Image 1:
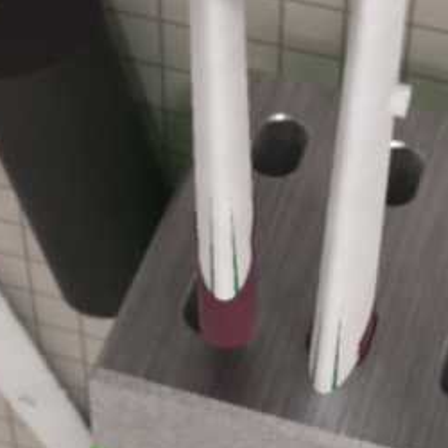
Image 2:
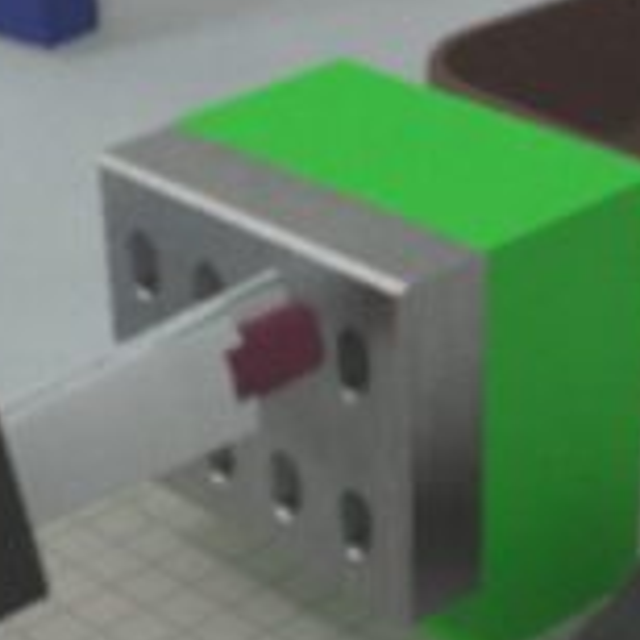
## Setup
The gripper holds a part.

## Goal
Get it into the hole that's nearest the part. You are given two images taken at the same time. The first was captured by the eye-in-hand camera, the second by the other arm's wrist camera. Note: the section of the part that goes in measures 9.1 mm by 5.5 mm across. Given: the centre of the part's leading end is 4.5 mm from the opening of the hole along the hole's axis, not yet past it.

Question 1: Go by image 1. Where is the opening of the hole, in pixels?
(216, 296)

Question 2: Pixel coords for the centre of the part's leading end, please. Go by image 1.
(228, 311)

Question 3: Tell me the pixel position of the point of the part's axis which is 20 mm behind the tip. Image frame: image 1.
(223, 172)

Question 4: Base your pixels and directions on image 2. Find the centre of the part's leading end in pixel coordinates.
(307, 333)

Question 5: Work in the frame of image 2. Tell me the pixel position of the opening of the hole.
(351, 363)

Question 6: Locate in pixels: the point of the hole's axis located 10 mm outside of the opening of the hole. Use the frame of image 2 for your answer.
(290, 392)

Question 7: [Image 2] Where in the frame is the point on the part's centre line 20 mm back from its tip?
(184, 394)

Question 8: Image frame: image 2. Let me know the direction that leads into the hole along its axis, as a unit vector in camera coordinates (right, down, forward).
[0.76, -0.41, 0.50]

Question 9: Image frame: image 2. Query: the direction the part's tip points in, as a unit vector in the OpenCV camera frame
[0.73, -0.43, 0.53]

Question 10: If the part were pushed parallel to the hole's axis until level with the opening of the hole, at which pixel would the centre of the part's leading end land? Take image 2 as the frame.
(334, 321)

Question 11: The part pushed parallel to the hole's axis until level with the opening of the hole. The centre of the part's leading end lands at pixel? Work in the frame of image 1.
(227, 339)

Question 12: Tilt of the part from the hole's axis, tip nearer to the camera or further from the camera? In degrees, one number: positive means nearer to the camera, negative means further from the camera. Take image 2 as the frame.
-2

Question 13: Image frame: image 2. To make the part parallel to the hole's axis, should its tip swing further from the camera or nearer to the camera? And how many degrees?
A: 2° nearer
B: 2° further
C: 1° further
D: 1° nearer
A

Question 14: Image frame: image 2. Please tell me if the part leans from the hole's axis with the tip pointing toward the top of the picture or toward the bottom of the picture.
up

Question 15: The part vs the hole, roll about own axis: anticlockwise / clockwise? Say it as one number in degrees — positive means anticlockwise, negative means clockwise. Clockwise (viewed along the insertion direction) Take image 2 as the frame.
17

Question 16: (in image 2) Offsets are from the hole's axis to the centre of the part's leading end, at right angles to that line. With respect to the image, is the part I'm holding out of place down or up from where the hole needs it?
up

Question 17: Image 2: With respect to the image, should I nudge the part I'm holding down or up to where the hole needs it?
down

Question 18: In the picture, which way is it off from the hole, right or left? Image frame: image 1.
right

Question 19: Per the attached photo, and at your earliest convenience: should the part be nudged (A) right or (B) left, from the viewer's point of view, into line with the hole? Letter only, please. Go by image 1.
B
